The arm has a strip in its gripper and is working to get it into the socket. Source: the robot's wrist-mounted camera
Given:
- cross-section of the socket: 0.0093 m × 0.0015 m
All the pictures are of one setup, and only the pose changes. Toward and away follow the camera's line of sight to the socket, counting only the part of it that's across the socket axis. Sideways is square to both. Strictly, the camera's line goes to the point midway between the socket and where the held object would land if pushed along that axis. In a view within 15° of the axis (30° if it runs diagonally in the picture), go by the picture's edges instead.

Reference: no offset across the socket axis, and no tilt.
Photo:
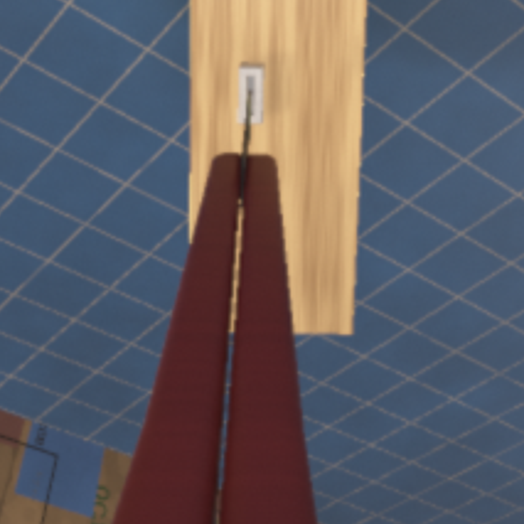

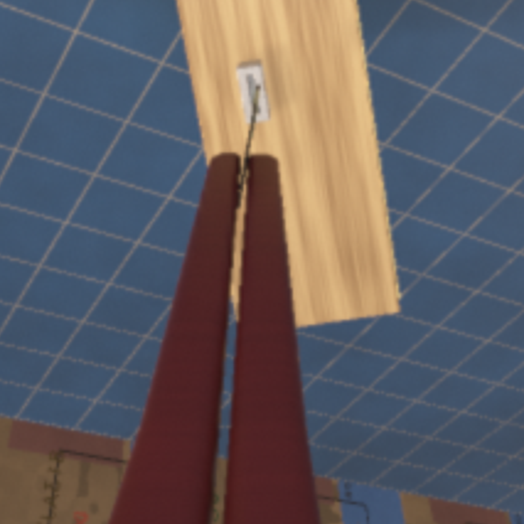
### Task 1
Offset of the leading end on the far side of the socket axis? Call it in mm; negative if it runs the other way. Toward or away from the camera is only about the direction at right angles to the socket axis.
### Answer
-1.1
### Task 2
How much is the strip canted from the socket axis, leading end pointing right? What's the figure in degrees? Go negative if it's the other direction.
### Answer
1
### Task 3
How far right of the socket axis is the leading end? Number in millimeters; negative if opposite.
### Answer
0.8
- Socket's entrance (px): [253, 94]

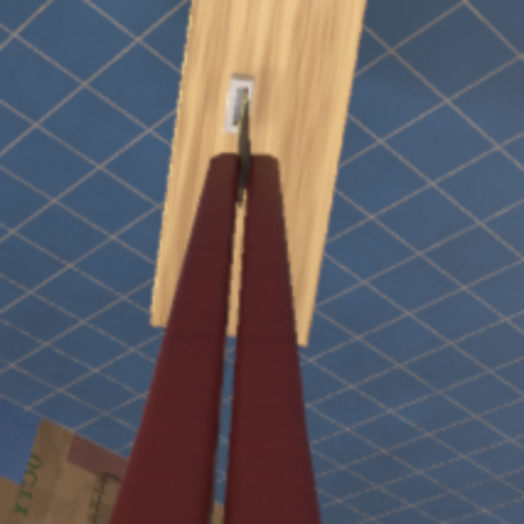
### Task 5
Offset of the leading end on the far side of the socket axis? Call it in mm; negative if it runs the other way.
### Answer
-5.1
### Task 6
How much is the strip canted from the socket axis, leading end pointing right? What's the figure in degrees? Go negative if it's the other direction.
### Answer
-3
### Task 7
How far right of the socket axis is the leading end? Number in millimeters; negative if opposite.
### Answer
0.9
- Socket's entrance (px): [238, 107]

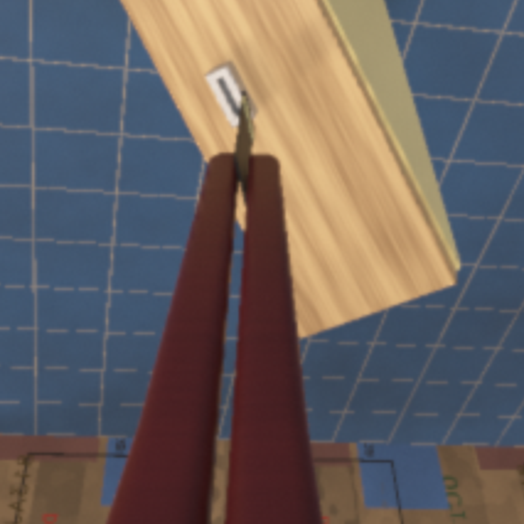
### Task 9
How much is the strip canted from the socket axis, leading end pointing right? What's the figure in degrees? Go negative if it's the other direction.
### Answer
-6
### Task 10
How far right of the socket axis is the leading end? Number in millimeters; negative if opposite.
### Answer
4.9
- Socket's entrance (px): [229, 97]

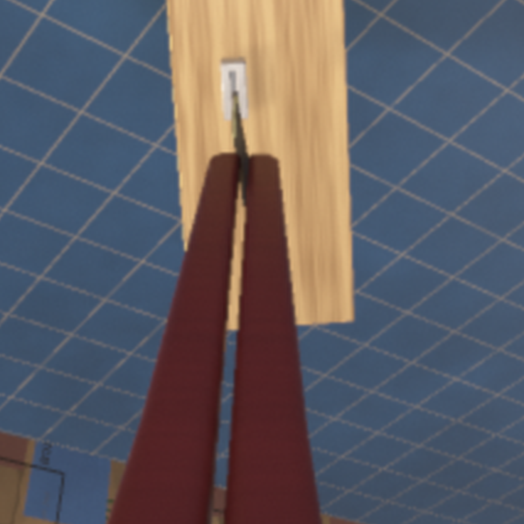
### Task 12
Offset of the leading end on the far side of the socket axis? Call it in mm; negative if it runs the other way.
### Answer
1.3
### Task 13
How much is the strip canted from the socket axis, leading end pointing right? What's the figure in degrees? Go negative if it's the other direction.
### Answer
-3
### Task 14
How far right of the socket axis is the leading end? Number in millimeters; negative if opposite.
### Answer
-0.2
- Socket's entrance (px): [234, 91]

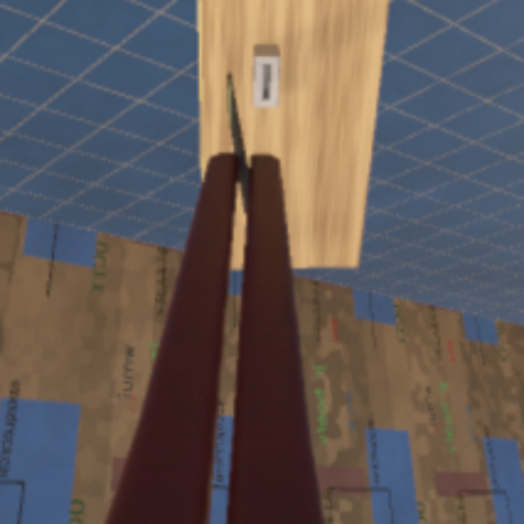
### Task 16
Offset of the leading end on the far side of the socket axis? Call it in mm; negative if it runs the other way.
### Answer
-0.6
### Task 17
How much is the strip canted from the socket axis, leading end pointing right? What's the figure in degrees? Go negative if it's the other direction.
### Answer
-4
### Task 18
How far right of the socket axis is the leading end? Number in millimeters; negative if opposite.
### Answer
-8.2
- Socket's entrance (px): [266, 83]

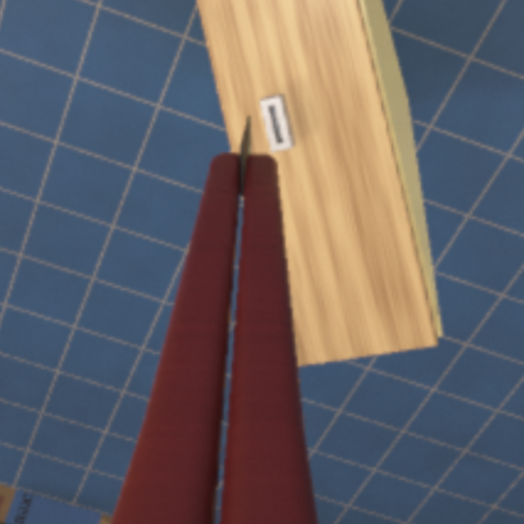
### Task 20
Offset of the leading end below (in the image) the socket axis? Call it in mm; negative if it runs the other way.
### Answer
-1.7
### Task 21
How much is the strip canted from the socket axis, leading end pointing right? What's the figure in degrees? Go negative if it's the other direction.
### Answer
-11
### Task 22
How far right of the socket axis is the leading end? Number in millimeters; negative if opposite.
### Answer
-0.9
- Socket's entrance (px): [275, 124]

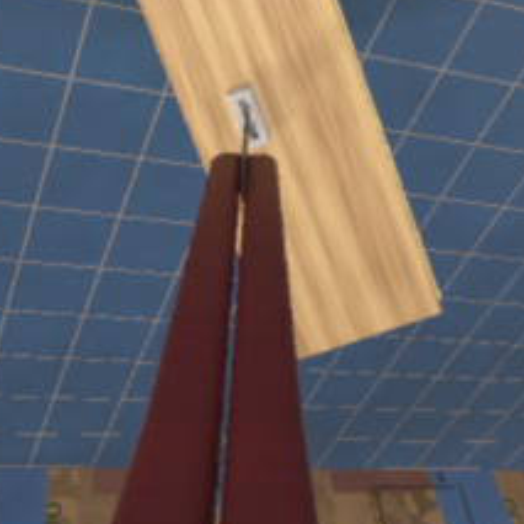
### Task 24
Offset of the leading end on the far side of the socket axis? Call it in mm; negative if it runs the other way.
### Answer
0.1
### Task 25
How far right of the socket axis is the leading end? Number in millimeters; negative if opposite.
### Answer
-0.2
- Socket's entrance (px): [248, 119]
